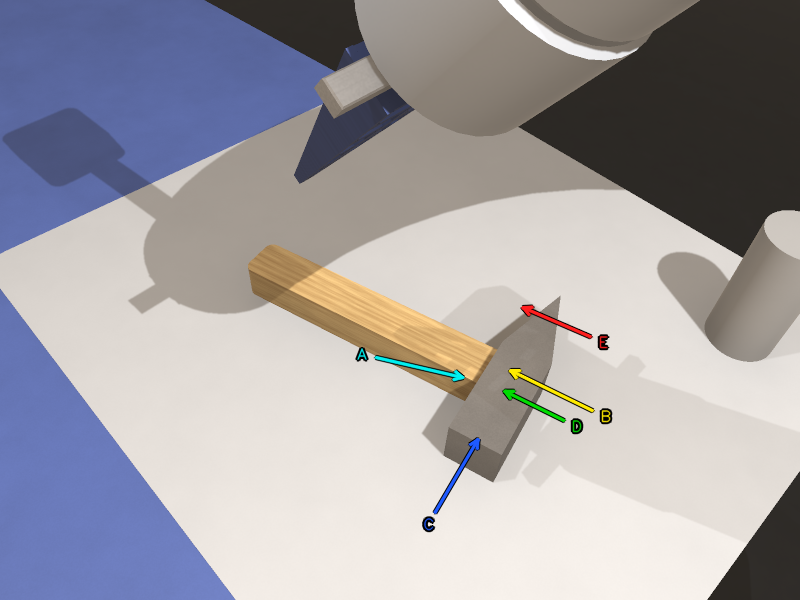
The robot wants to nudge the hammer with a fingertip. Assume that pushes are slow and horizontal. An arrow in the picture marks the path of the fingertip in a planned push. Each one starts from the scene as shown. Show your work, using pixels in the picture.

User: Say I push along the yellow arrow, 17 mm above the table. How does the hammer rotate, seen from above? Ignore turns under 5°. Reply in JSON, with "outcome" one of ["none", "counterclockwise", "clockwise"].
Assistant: Center of mass: (495, 384)
Path: (592, 410) to (510, 370)
Looking along the push, its line passes 11 mm right of the center of mass.
Pushing on the right turns it counterclockwise.
Answer: {"outcome": "counterclockwise"}

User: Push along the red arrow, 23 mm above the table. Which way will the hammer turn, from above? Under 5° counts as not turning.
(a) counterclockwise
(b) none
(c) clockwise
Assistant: Center of mass: (495, 384)
Path: (590, 336) to (523, 307)
Looking along the push, its line passes 51 mm right of the center of mass.
Pushing on the right turns it counterclockwise.
Answer: a
